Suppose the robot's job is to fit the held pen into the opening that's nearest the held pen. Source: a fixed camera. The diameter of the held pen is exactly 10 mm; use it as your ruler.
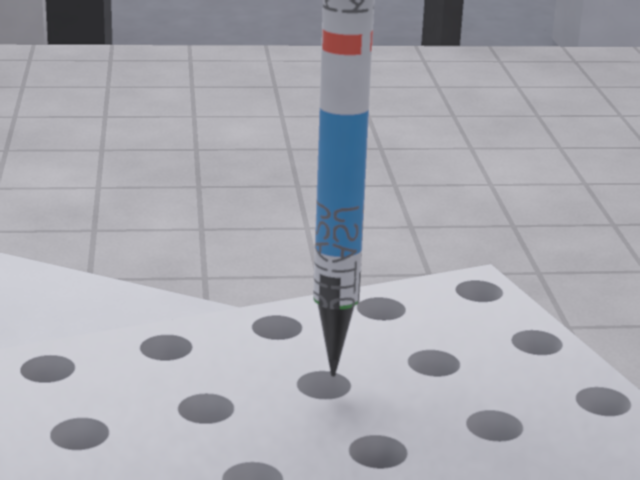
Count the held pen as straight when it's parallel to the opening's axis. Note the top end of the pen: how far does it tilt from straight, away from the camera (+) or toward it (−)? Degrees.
3°
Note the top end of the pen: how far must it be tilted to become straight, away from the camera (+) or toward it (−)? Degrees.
-3°
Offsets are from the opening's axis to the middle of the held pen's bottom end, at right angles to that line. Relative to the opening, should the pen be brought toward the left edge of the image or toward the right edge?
It should be brought toward the left edge.
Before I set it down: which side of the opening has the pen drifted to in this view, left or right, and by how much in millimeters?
Right, 2.0 millimeters
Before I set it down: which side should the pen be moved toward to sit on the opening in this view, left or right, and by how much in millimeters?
Left, 2.0 millimeters
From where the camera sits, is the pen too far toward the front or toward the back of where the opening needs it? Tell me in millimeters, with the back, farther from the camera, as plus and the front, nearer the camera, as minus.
-4.4 mm
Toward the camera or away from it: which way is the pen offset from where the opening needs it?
Toward
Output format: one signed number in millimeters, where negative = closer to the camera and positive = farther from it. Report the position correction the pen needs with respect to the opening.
4.4
